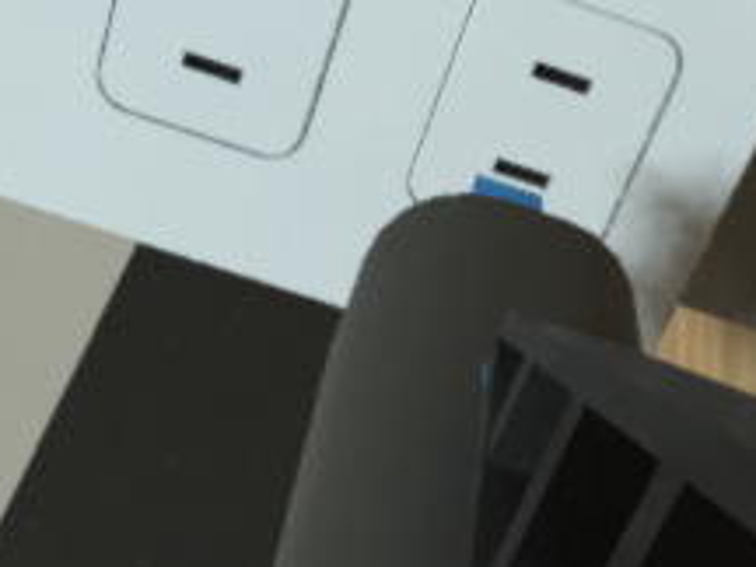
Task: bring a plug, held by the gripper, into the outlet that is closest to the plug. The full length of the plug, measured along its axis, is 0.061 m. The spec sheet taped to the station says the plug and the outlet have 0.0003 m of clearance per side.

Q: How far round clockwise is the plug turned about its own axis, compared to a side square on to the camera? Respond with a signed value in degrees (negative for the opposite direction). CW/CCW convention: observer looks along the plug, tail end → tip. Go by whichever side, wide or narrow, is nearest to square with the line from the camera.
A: 16.8
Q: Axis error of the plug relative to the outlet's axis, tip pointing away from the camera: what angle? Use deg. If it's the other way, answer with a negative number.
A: 1.8
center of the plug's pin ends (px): (483, 247)
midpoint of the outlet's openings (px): (541, 126)
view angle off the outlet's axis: 24.1°
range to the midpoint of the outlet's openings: 14.1 cm
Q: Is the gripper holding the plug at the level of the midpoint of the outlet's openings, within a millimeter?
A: no
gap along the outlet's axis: 28.0 mm
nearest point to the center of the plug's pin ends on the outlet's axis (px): (541, 249)
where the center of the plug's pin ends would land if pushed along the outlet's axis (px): (493, 125)
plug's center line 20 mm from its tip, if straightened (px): (472, 373)
